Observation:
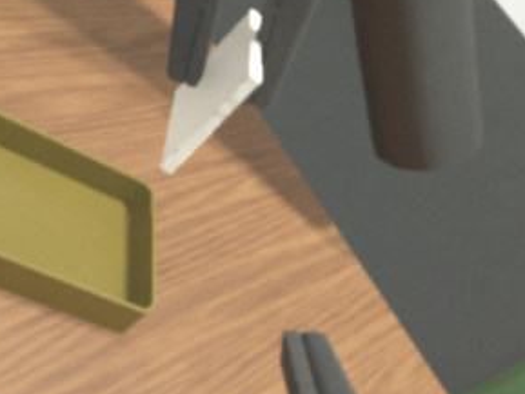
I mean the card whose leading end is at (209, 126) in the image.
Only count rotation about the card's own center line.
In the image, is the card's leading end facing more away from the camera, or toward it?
Toward
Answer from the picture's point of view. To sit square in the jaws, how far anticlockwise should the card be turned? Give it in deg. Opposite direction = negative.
26.9
